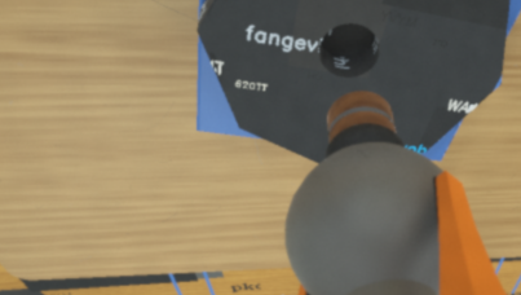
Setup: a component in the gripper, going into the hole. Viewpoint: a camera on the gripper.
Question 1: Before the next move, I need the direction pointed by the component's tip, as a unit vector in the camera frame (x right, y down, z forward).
[-0.11, -0.80, 0.60]
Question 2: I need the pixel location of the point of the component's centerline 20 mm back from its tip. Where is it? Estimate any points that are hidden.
[368, 176]
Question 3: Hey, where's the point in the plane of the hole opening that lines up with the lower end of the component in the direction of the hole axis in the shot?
[350, 51]
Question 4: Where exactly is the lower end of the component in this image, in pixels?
[359, 116]
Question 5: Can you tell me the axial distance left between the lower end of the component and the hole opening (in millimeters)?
27.1
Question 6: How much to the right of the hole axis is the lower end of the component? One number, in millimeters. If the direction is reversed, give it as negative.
+0.2
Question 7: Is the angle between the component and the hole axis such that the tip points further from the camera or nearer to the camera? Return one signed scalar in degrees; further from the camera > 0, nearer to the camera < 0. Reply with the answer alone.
-0.1
